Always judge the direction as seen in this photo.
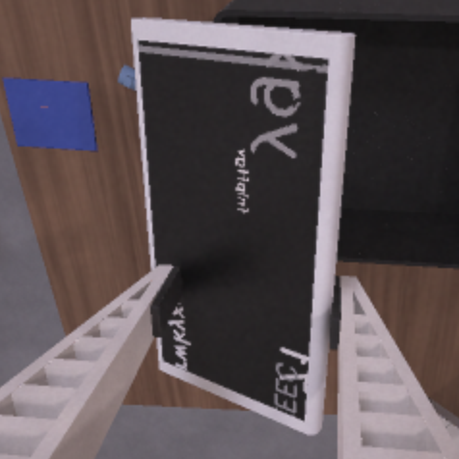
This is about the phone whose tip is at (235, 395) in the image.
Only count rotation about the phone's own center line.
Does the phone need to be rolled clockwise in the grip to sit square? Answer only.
No

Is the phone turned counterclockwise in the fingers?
No
